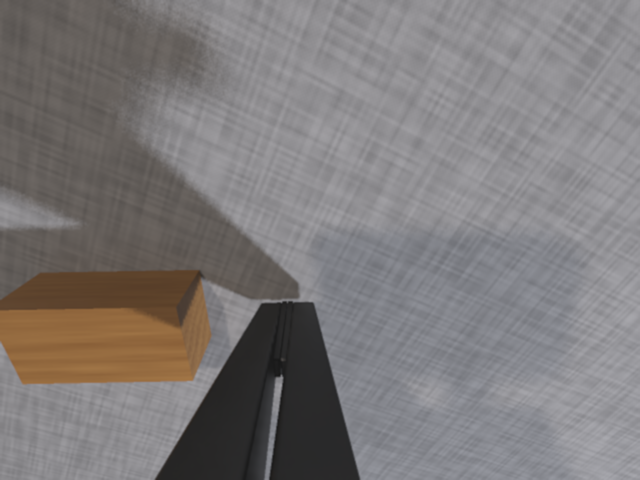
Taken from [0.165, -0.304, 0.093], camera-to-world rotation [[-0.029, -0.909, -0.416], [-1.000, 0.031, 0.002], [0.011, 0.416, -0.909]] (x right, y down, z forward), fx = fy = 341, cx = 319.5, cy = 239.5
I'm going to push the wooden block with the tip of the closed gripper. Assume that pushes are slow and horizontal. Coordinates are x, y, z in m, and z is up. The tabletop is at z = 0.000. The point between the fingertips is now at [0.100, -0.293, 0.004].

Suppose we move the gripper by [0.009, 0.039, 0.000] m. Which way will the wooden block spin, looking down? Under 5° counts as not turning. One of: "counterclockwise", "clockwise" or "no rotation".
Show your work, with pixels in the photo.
The push goes from [288, 308] to [158, 288].
In the photo, it goes mostly left.
The center of mass is at [114, 325]. Projected to the push's height, it's at [123, 313].
The push's line passes above the center of mass.
Pushing left, above the center of mass, turns it counterclockwise.
Answer: counterclockwise
